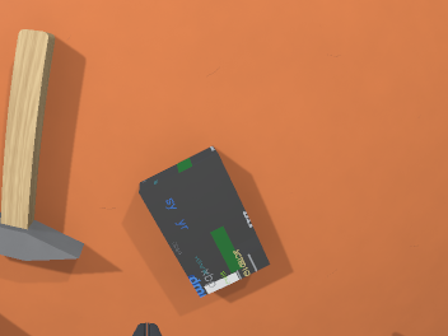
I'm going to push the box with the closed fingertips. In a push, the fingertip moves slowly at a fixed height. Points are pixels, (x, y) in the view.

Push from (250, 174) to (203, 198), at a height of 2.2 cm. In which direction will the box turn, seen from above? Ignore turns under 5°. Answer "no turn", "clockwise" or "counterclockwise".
counterclockwise
